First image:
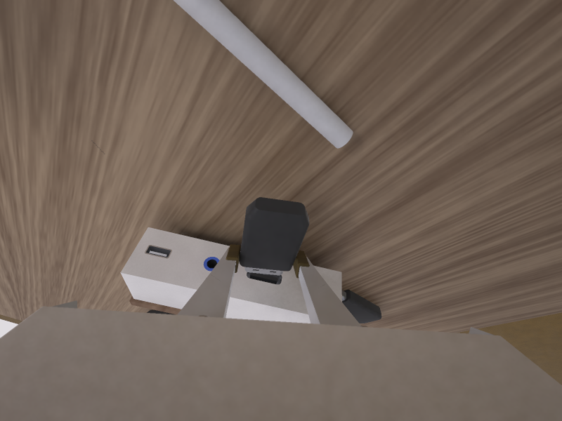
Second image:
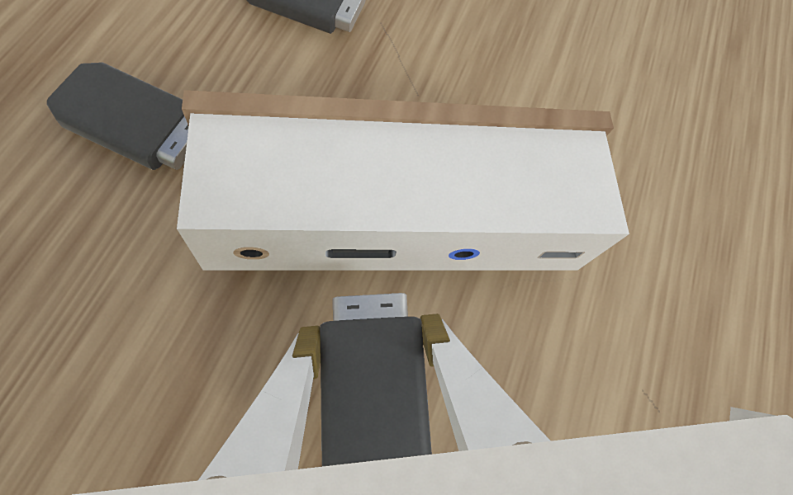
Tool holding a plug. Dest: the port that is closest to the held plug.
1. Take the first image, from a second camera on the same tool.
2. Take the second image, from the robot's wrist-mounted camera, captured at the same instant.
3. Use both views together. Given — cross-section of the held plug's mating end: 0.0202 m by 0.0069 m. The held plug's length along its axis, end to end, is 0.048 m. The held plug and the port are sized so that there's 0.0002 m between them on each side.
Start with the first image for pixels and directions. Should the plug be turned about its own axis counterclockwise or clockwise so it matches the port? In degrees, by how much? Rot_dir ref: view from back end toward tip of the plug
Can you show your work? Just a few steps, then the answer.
Across its tip, its midline runs from [245, 266] to [282, 270]
Matched to the port, that would run from [245, 264] to [282, 272]
So it's rolled about 7° counterclockwise
Answer: clockwise, 7°
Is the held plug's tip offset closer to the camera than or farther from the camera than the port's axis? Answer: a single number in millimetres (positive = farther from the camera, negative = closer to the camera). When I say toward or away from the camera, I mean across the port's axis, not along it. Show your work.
The first image: tip at [264, 268], port at [264, 275]
The second image: tip at [369, 297], port at [361, 253]
Let g be the gap along the axis, d the offset away from the first image's camera, and s the offset to the right in the first image
s ≈ -1.5 mm
In the first image it looks 3.6 mm out along the axis: 0.47 g + 0.88 d + 0.01 s = 3.6
In the second image it looks 12.0 mm out along the axis: 0.93 g + 0.35 d - 0.06 s = 12.0
Solving: g = 14.1 mm, d = -3.4 mm
Answer: -3.4
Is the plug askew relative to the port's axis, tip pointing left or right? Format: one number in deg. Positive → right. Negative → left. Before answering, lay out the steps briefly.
Tip at [264, 268]
30 mm back along its center line: [273, 233]
If it were straight, that would be at [274, 236]
The difference has a component of 1.5 px left
At about 2.22 px/mm, that's 1.5 / 2.22 = 0.7 mm
Its back end leans asin(0.7 / 30) = 1° that way, so its tip points right
Answer: 1
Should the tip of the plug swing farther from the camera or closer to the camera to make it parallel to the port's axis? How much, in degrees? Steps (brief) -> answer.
If it were straight, the plug would be seen about 30° from end-on
It's seen about 32° from end-on
Its back end leans 32 - 30 = 2° farther from the camera, so its tip points closer to the camera
Answer: farther, 2°
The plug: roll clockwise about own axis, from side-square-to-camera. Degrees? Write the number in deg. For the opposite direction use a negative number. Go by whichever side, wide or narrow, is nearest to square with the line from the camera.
-10
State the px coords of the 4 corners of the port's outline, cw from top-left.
[248, 266], [282, 274], [280, 285], [245, 277]
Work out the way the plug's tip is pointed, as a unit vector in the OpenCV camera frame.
[-0.18, 0.68, 0.71]
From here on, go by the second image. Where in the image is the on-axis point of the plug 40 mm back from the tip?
[377, 454]
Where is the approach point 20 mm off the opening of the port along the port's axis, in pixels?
[362, 321]
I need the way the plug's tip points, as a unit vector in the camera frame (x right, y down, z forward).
[-0.06, -0.94, 0.33]
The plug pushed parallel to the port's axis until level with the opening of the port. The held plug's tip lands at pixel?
[368, 249]
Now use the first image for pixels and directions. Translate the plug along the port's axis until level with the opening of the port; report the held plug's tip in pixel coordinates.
[260, 280]
